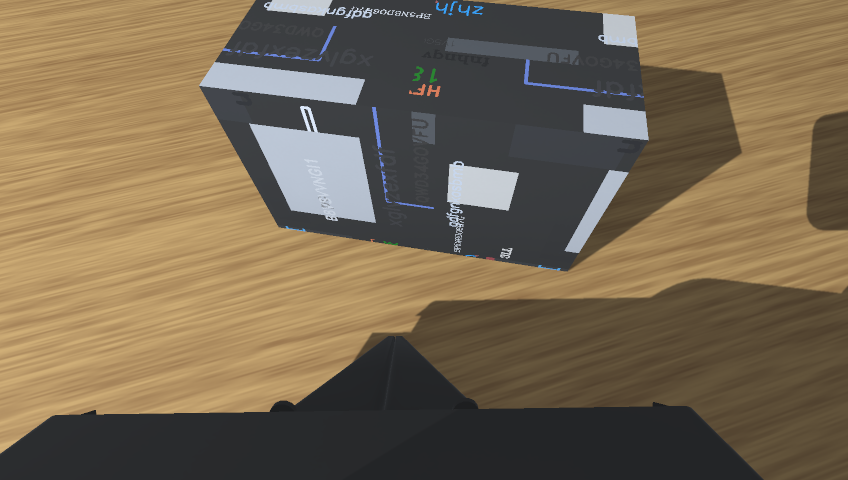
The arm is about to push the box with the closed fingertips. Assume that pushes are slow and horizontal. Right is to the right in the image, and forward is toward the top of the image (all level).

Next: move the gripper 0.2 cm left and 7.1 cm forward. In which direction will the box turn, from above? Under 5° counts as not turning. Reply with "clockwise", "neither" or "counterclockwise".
clockwise

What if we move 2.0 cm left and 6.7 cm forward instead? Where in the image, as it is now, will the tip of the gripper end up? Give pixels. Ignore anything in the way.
(350, 176)
